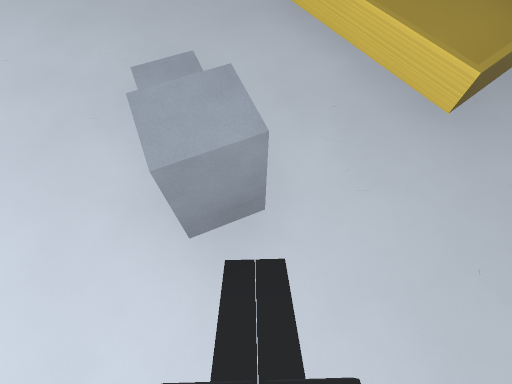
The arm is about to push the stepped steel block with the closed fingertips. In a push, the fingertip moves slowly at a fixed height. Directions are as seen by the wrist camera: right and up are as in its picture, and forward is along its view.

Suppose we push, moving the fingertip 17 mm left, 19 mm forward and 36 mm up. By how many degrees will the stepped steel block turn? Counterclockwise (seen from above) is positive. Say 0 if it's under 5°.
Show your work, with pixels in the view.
The push goes from [255, 271] to [215, 174].
In the view, it goes mostly up.
The center of mass is at [197, 141]. Projected to the push's height, it's at [191, 120].
The push's line passes through the center of mass.
Pushing up, through the center of mass, slides it with almost no turn.
Answer: 0

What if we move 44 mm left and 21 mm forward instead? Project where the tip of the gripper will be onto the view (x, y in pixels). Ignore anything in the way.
[153, 258]

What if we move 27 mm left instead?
[180, 271]

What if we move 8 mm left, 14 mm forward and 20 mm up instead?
[236, 213]
